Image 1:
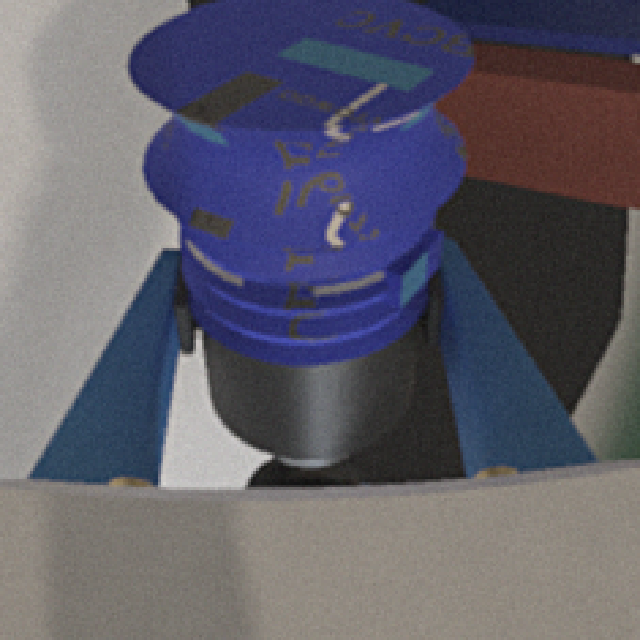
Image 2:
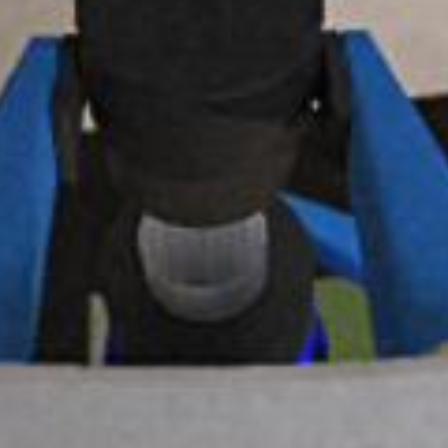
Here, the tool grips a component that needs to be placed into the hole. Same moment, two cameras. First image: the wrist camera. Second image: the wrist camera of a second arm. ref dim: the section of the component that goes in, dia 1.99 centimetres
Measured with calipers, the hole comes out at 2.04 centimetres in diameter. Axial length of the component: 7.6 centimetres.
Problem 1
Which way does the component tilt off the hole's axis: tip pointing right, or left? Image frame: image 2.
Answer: Left
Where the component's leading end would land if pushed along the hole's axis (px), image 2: (201, 149)
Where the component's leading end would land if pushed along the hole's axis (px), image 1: (305, 497)
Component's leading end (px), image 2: (202, 232)
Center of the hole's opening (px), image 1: (305, 496)
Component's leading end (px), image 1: (311, 427)
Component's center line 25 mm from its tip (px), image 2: (208, 292)
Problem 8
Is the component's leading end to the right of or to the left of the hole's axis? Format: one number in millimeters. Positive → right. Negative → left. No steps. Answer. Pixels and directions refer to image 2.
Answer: 0
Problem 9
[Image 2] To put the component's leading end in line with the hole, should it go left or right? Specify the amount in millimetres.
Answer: 0 mm
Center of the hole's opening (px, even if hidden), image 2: (201, 148)
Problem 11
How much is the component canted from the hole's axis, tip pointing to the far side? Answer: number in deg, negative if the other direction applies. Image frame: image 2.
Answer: -3.2
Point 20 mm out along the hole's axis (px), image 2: (202, 219)
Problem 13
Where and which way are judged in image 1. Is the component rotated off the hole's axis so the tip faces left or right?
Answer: Right
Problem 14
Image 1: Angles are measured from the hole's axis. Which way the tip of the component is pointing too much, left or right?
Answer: It points too much to the right.
